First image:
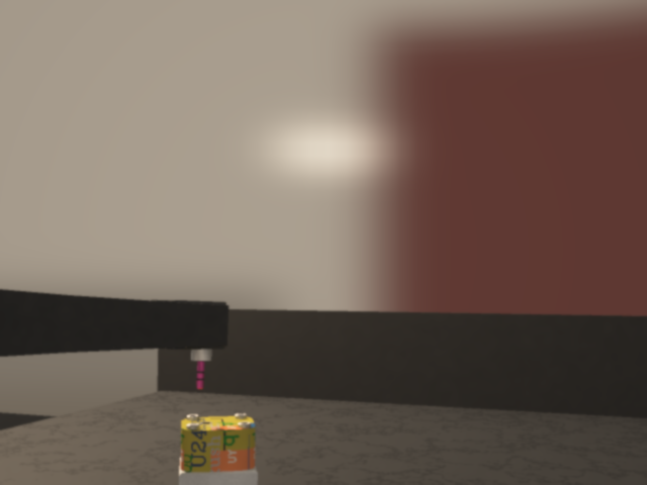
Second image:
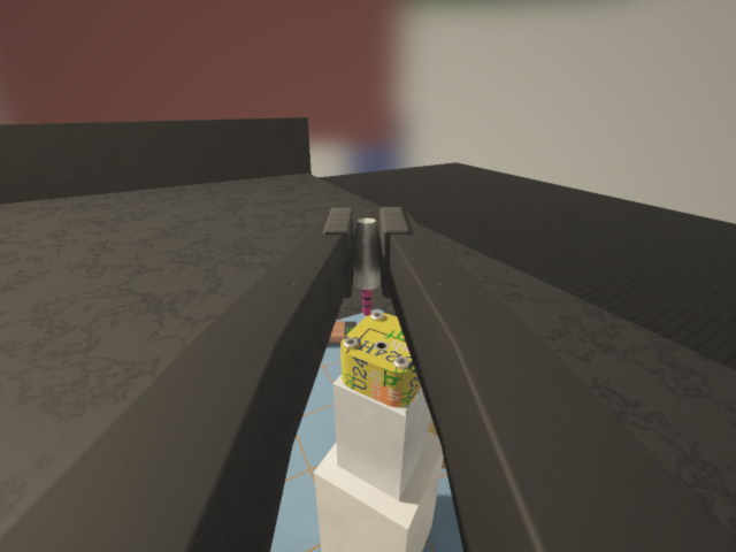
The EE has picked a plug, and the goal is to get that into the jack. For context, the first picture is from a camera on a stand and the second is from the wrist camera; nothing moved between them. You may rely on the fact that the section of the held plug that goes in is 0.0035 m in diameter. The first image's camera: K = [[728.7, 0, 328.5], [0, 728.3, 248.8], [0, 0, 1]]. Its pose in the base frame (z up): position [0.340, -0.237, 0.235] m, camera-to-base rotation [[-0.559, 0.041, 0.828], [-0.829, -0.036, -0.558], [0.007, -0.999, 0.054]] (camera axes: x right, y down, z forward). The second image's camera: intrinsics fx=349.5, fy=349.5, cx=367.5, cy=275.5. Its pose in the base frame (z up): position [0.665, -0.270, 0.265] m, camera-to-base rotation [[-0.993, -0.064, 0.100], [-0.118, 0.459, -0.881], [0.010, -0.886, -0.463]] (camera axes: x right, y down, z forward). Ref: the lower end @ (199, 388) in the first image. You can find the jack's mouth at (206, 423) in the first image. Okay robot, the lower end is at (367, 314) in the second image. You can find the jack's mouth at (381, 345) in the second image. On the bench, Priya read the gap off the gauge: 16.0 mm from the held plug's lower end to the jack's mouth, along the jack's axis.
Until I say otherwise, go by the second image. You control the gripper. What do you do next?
Tilt the plug's back end 2.3° closer to the camera, pivoting on its lower end. Shift the plug 6.3 mm right. Then guide it straight in.

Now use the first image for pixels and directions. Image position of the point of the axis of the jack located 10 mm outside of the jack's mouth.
(206, 402)

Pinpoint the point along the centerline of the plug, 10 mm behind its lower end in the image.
(200, 368)

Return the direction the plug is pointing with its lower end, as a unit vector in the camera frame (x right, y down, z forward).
[-0.03, 1.00, -0.09]

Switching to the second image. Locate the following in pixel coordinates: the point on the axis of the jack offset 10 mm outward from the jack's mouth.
(382, 326)

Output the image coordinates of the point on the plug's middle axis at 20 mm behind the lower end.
(367, 270)

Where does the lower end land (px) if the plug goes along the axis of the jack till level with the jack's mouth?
(366, 345)

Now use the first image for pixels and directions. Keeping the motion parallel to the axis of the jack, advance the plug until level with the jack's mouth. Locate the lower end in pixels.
(199, 421)

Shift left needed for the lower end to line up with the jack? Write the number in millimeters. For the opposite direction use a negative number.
-3.3

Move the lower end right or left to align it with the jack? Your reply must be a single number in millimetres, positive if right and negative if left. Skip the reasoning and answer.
3.3
